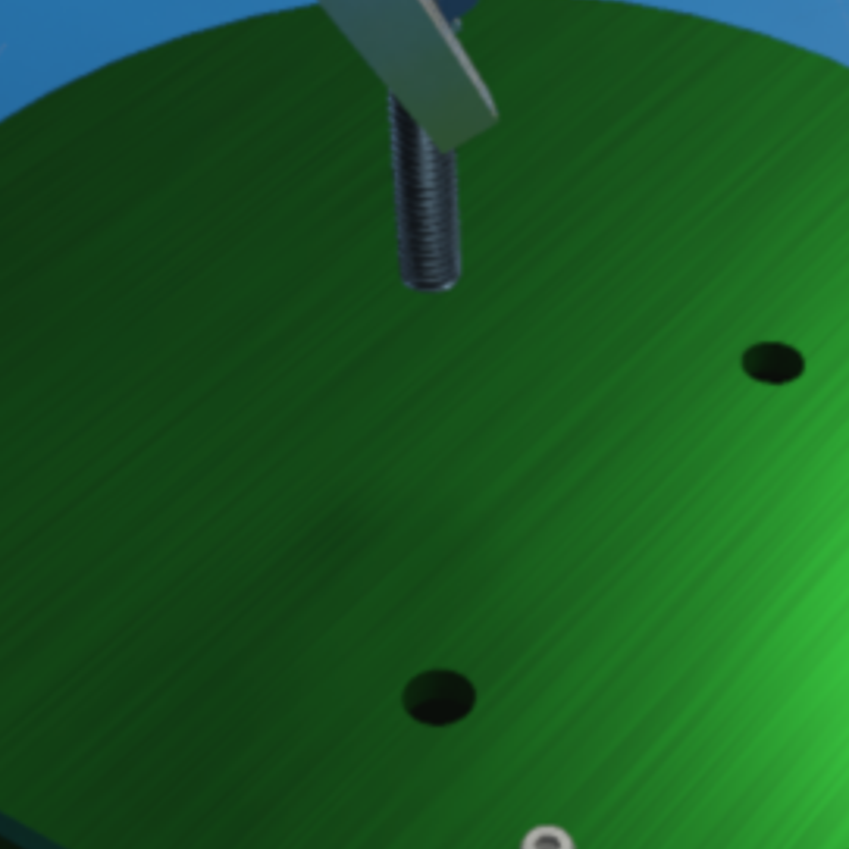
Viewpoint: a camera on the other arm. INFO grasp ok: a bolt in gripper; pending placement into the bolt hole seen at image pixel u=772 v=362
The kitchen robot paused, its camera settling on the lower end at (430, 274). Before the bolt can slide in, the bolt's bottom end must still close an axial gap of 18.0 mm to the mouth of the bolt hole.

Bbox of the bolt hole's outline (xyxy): [740, 340, 805, 385]
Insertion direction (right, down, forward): [-0.02, 0.64, 0.77]
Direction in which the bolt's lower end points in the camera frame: [-0.01, 0.64, 0.77]
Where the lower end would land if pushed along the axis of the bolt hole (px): (436, 412)
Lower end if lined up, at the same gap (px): (788, 226)
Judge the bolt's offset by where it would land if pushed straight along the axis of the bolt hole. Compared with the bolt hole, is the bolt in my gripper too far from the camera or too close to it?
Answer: It's too close to the camera.
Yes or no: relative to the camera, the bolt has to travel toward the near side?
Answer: No
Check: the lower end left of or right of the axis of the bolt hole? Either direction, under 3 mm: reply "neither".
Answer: Left
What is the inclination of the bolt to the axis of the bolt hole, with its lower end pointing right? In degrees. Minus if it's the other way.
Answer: 0
